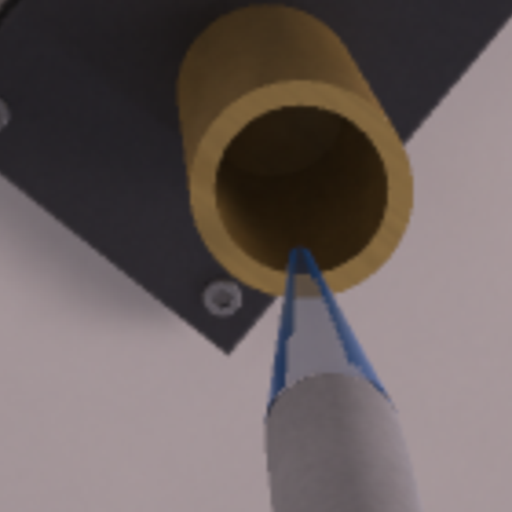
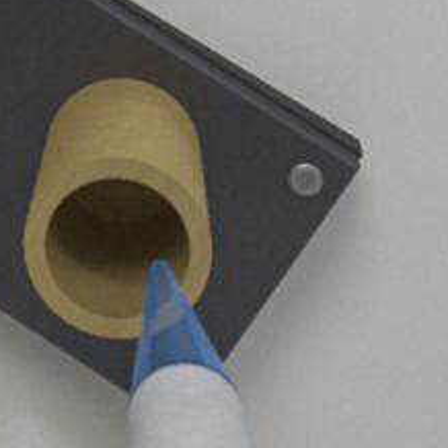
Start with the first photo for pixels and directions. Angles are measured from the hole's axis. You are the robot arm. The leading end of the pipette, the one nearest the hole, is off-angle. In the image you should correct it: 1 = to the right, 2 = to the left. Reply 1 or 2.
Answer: 2
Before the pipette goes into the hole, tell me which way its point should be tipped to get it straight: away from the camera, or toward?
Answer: Away
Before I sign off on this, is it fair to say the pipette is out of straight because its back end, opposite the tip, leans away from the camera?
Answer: Yes
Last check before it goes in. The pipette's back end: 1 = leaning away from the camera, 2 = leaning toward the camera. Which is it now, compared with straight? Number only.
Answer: 1
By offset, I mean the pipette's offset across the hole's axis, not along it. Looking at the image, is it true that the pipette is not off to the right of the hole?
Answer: Yes
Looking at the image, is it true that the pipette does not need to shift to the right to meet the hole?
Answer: No
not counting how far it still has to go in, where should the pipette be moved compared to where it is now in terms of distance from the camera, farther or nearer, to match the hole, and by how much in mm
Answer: nearer, 4.3 mm
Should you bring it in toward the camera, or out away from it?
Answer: In toward the camera
